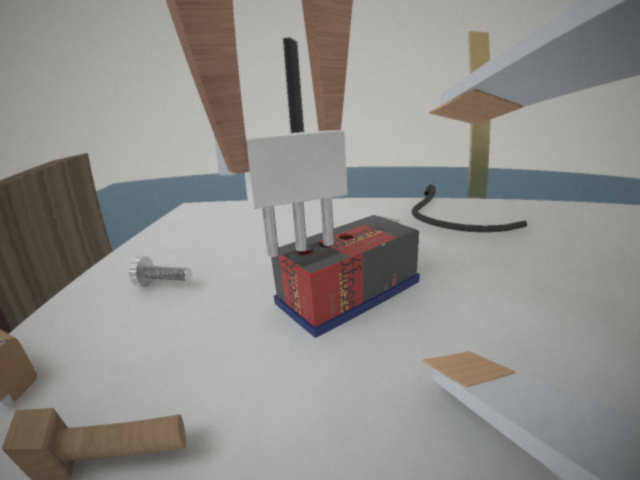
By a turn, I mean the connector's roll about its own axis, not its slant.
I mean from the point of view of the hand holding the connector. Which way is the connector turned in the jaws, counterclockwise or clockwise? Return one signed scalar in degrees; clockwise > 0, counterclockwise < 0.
+19
